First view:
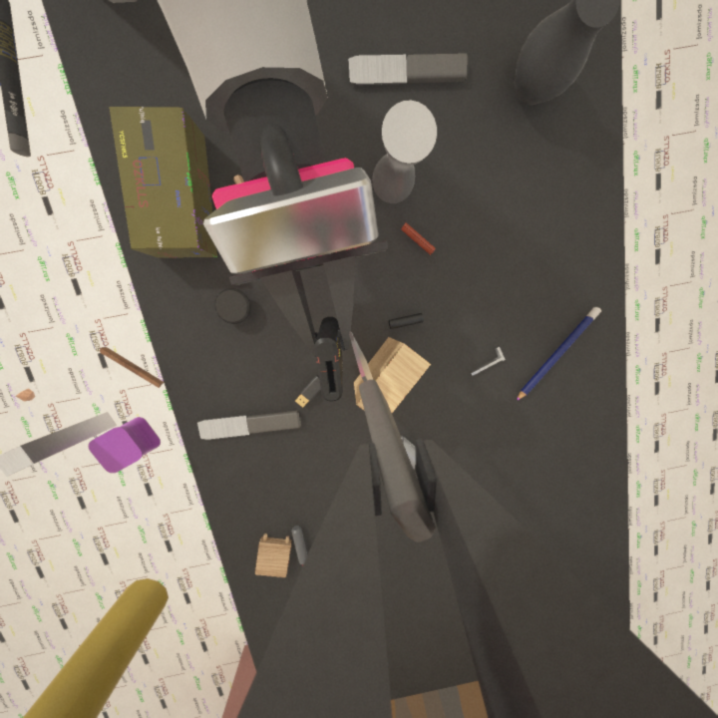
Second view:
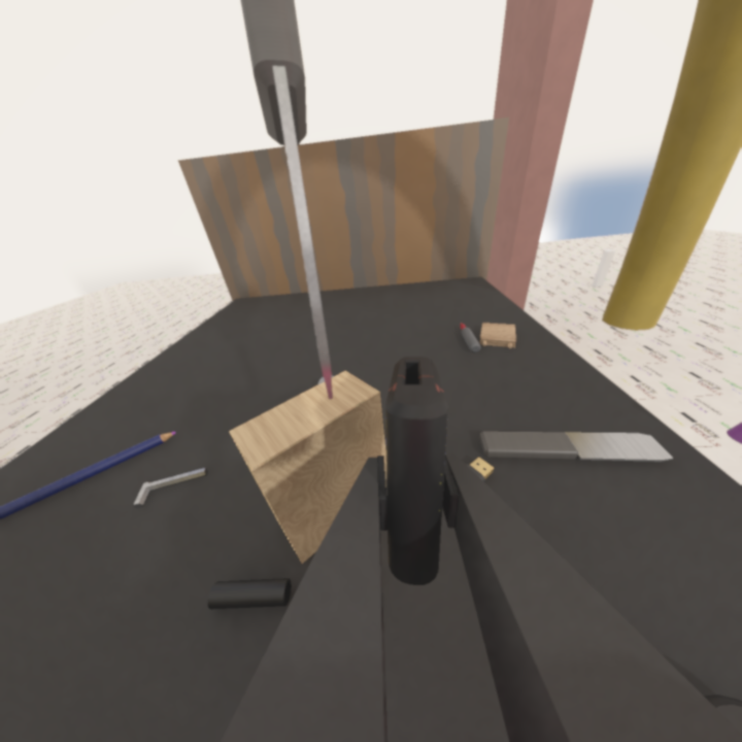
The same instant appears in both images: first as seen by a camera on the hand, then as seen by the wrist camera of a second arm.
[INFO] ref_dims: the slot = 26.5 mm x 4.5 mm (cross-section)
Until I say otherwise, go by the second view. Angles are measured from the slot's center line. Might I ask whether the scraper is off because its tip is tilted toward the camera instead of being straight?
Yes
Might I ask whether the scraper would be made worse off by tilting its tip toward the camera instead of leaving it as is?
Yes
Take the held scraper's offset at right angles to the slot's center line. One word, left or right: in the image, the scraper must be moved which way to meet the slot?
right
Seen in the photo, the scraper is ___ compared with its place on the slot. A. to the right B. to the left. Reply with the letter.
B
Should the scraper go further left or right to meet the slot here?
right
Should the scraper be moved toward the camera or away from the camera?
away from the camera
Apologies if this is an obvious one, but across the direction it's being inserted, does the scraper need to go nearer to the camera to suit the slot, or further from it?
further
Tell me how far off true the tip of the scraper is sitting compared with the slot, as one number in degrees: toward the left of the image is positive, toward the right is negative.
-5°
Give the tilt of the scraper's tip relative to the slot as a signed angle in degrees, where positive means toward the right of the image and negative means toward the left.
+5°
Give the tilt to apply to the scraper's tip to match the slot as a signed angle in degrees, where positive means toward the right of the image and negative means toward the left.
-5°
